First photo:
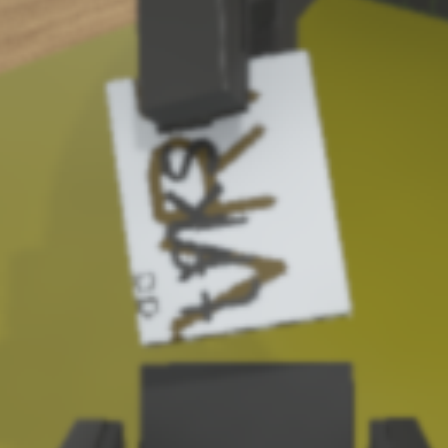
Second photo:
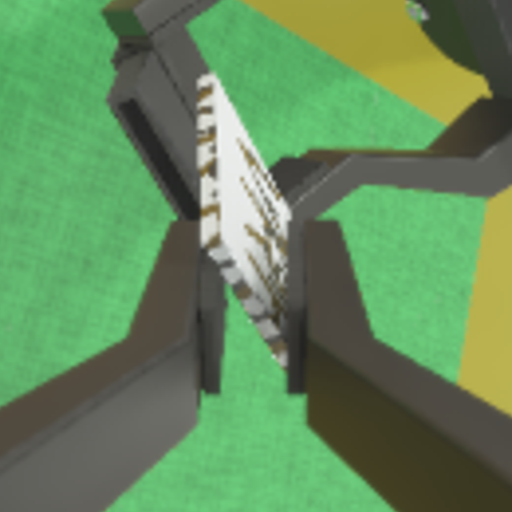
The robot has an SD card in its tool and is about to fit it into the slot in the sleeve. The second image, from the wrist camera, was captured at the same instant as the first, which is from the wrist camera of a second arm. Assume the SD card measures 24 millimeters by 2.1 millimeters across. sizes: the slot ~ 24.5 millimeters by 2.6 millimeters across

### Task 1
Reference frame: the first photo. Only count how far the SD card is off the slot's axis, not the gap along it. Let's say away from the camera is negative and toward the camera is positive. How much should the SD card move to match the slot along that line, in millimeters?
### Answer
-11.5 mm
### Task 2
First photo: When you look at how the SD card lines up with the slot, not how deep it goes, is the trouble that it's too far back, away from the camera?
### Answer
No
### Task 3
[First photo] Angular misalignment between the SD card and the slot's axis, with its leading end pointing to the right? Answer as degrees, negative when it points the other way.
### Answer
8.6
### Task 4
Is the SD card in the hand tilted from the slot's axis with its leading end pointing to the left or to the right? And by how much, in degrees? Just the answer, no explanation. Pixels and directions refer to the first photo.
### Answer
8.6 deg right
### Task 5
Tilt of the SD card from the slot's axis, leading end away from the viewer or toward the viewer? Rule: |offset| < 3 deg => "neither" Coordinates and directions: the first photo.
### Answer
neither
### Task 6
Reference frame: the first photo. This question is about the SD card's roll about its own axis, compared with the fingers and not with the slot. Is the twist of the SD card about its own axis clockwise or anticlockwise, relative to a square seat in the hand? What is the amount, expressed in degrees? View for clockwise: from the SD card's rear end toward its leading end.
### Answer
22.8 deg anticlockwise
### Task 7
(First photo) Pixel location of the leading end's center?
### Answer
[246, 330]
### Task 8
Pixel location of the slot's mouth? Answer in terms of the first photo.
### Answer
[247, 365]
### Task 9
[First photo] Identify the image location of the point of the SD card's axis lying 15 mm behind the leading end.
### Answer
[227, 205]
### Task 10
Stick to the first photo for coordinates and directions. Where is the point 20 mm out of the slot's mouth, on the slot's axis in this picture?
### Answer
[247, 216]
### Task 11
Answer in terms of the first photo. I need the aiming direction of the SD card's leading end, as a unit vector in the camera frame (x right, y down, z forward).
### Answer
[0.15, 0.98, -0.12]
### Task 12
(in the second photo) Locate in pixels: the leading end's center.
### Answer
[246, 148]
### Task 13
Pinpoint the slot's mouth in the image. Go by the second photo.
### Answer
[171, 177]
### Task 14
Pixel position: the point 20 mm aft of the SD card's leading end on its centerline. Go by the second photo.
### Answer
[255, 246]
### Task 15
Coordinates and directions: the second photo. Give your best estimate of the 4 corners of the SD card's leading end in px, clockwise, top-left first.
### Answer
[198, 78], [213, 71], [289, 211], [275, 216]
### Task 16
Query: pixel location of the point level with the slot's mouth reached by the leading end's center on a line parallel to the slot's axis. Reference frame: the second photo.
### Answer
[246, 142]
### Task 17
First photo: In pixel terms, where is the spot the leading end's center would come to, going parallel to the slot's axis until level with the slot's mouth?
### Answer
[246, 346]
